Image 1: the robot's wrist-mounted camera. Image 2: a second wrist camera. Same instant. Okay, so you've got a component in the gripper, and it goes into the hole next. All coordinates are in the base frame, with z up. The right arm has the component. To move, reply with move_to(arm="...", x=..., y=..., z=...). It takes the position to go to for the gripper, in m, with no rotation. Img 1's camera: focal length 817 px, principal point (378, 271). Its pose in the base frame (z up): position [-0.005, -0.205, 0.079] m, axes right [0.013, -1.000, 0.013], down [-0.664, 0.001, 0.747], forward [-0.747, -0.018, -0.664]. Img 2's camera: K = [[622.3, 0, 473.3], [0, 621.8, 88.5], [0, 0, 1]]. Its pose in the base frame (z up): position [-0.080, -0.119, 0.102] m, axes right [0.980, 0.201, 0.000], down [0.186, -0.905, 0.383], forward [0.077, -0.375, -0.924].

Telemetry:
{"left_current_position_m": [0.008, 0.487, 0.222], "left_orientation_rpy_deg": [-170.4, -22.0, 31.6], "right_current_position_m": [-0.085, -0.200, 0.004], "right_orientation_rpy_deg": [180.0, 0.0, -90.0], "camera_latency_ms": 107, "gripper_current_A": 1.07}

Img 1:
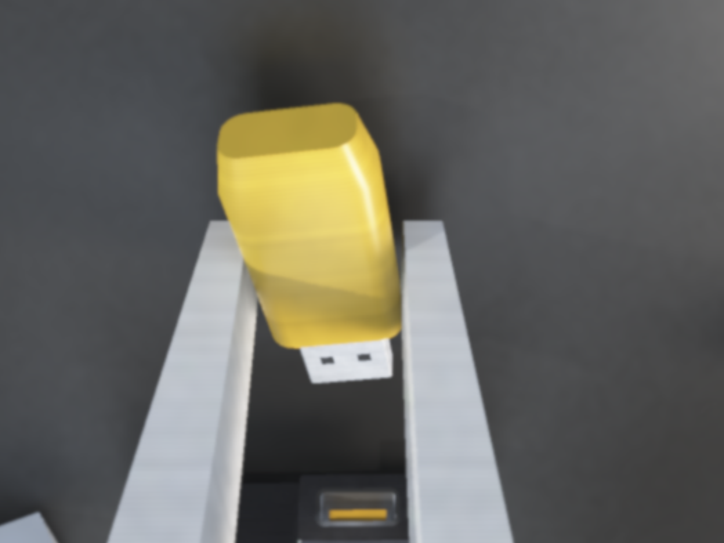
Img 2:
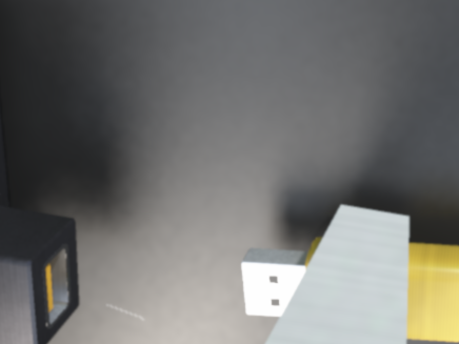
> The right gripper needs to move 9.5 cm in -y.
move_to(arm="right", x=-0.085, y=-0.295, z=0.004)
